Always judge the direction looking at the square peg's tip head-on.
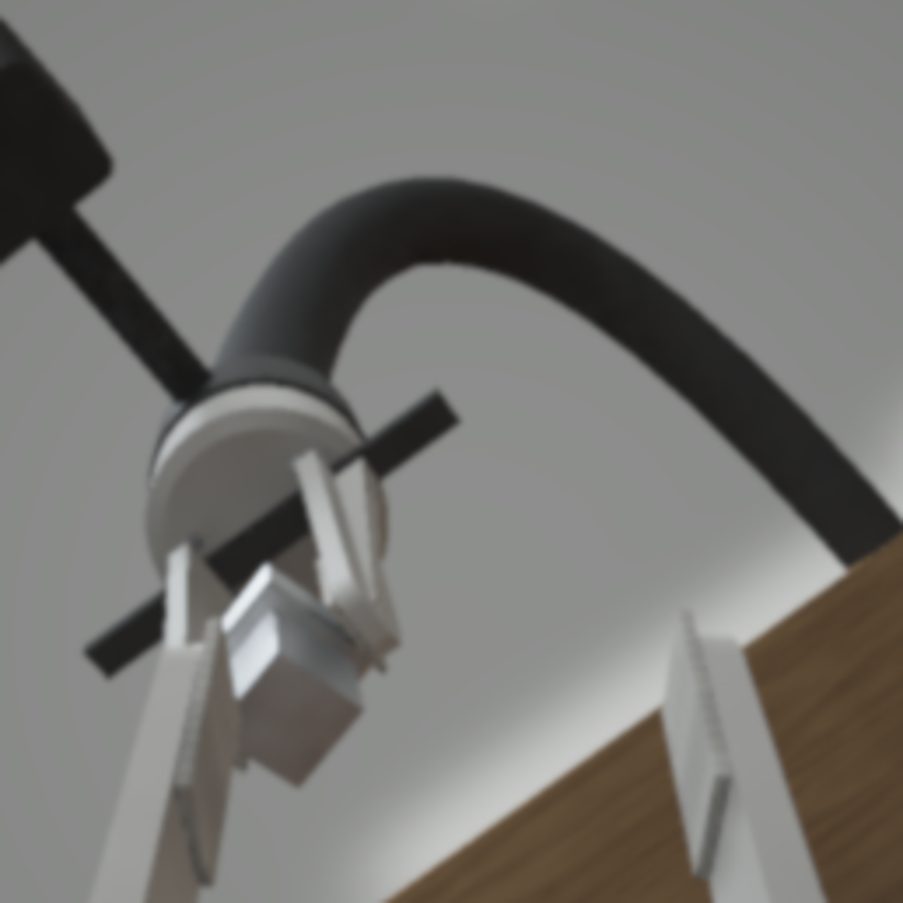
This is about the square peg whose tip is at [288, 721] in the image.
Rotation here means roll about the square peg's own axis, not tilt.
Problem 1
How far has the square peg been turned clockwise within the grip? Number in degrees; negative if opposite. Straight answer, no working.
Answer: -16
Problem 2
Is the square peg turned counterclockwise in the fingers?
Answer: Yes
